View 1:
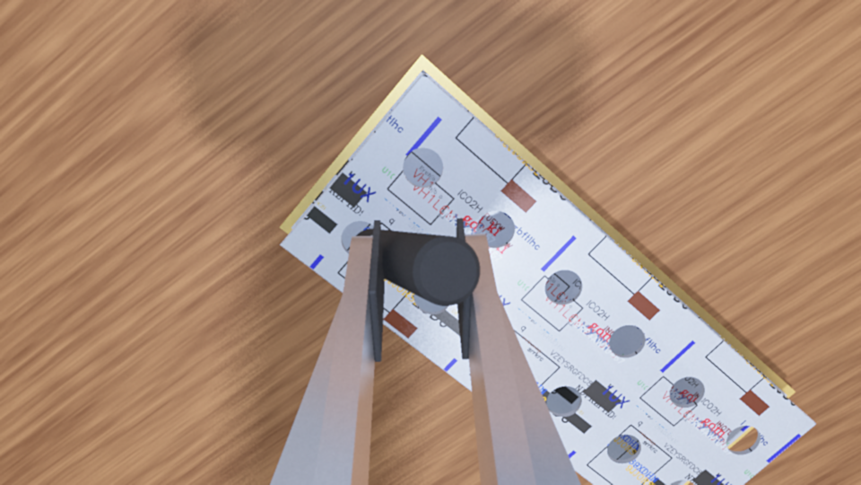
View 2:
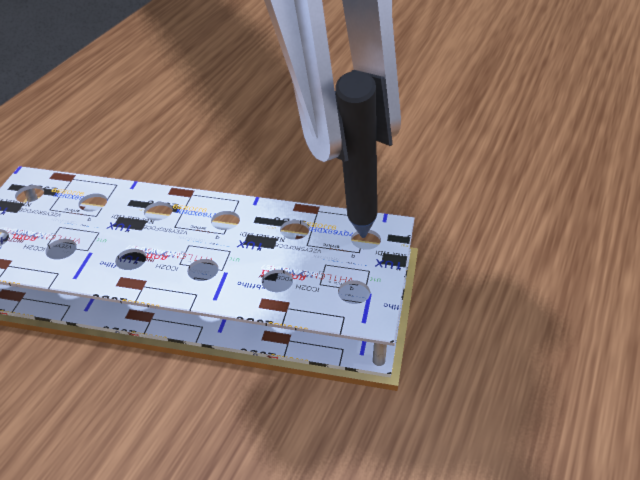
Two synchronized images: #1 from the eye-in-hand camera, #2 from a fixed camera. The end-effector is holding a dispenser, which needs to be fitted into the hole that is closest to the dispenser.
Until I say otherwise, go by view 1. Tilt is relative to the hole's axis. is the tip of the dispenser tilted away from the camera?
yes

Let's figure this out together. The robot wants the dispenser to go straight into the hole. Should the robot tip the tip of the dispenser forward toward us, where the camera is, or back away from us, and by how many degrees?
Forward toward us, 19 degrees.

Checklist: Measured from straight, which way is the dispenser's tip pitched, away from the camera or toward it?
The tip is pitched 19° away from the camera.

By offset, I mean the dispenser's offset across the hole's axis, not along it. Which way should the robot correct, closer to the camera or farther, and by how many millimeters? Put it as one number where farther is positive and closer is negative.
-2 mm

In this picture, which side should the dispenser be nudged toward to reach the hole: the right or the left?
It should be nudged toward the left.

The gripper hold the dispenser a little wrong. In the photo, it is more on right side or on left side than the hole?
Right side

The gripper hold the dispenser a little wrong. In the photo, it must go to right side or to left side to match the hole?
Left side

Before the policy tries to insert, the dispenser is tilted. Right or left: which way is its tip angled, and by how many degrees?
Left, 9 degrees
